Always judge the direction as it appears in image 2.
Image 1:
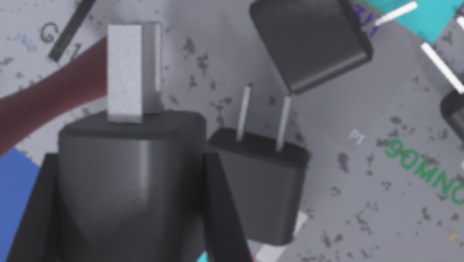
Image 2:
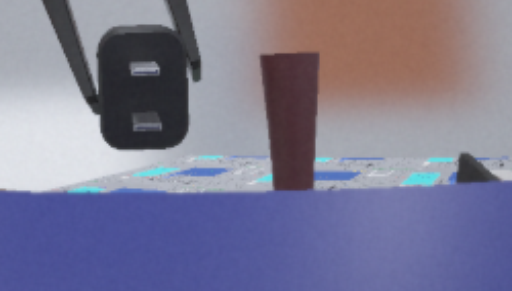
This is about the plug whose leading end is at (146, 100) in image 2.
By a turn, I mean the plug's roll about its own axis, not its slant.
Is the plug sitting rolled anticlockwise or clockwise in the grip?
clockwise
